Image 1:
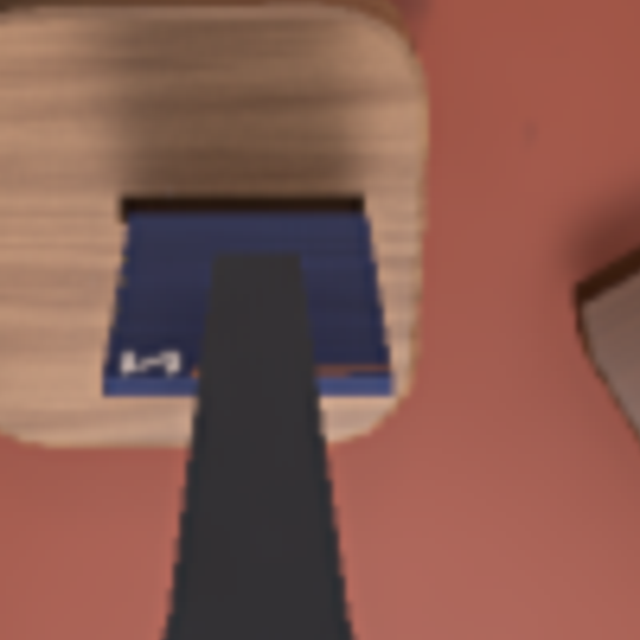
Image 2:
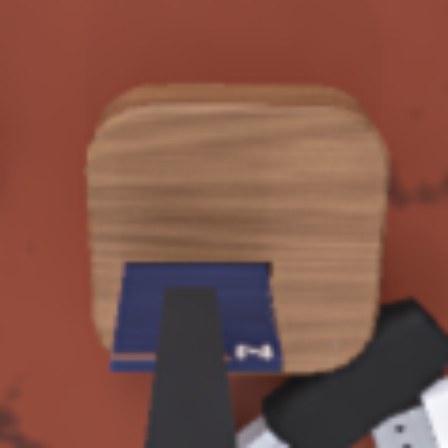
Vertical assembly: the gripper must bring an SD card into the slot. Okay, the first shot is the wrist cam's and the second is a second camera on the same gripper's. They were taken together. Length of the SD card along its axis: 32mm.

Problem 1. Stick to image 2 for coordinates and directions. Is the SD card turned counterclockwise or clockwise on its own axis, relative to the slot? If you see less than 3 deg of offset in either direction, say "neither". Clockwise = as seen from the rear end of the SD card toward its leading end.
neither

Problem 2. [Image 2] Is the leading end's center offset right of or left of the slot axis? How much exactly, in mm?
0.7 mm left
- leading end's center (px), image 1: x=248, y=223
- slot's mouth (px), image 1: x=241, y=209
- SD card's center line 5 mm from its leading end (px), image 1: x=248, y=245
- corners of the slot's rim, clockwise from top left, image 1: x=117, y=196, x=366, y=193, x=365, y=222, x=118, y=224
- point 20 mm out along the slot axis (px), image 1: x=242, y=299
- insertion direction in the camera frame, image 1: [-0.01, -0.43, 0.90]
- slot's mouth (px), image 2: x=199, y=270
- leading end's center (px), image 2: x=195, y=269
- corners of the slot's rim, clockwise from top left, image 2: x=125, y=262, x=272, y=262, x=272, y=279, x=126, y=279
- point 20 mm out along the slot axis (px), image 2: x=199, y=327
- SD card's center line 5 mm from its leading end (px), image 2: x=195, y=282
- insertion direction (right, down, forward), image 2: [0.01, -0.45, 0.90]
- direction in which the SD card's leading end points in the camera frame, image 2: [0.00, -0.44, 0.90]
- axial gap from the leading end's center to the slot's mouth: 1.5 mm
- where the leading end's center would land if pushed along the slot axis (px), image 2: x=195, y=265
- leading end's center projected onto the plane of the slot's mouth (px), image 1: x=248, y=217
